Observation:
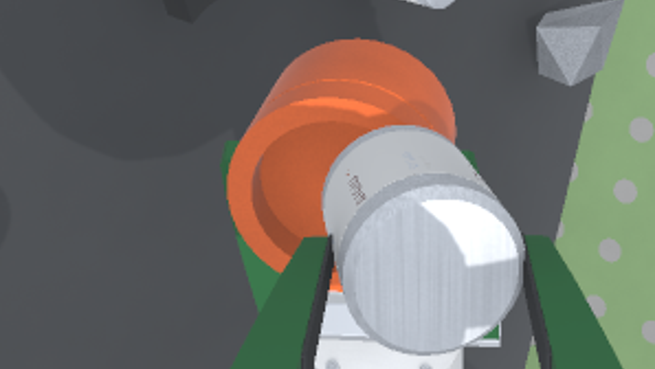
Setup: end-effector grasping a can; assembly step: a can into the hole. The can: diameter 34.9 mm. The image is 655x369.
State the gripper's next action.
Tilt the can's rear end 13° to the left and 12° away from the viewer, pivoting on its leading end. Move the can 1.3 cm to the left and 1.0 cm away from the viewer. Then slide it straight in.
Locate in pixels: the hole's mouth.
(337, 200)
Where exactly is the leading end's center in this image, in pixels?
(397, 195)
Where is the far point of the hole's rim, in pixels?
(319, 269)
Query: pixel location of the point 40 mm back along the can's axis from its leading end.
(435, 271)
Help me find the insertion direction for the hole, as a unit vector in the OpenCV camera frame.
[0.05, -0.45, 0.89]
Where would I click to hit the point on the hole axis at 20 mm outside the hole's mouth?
(322, 245)
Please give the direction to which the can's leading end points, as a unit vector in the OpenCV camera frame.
[-0.23, -0.32, 0.92]
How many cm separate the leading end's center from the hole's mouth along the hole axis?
0.7 cm
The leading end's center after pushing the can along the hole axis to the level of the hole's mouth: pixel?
(401, 180)
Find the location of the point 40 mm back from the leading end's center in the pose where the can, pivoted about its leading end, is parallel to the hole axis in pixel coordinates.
(375, 298)
